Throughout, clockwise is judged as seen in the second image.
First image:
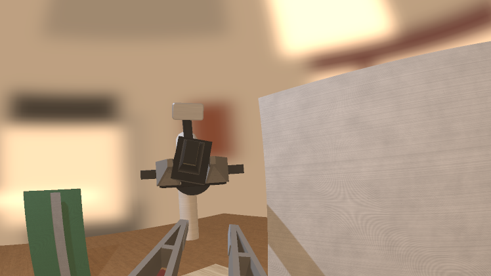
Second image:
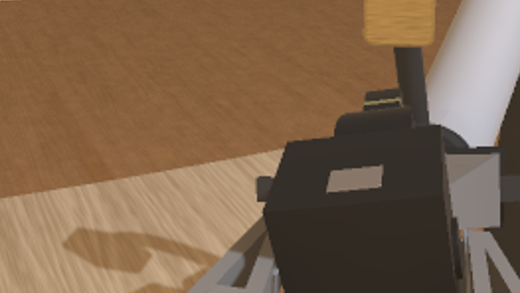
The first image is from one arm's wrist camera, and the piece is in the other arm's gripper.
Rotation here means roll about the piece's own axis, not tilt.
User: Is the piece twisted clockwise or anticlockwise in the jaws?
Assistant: anticlockwise

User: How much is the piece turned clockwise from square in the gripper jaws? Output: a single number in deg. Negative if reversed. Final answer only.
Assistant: -14
